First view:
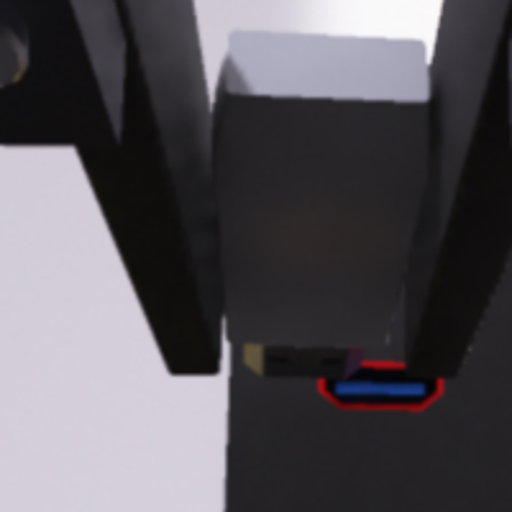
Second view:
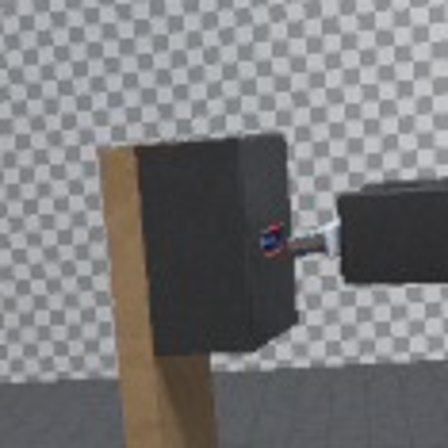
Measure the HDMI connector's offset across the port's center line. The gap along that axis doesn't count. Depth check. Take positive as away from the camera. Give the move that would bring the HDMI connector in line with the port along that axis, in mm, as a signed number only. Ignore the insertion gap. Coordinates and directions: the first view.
+1.1
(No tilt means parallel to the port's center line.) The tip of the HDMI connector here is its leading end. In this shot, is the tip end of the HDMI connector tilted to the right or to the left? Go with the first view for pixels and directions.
It's tilted to the left.
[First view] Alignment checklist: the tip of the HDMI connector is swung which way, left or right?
left
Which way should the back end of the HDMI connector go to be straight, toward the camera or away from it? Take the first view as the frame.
Toward the camera, by 8°.
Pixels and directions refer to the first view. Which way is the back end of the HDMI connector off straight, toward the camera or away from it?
Away from the camera, by 8°.
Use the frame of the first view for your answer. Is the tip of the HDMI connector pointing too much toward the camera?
Yes
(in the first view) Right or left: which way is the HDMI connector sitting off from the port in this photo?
left
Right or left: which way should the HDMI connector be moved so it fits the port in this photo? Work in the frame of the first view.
right
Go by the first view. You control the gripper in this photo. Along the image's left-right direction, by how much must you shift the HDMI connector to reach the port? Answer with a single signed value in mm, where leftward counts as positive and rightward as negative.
-9.9 mm
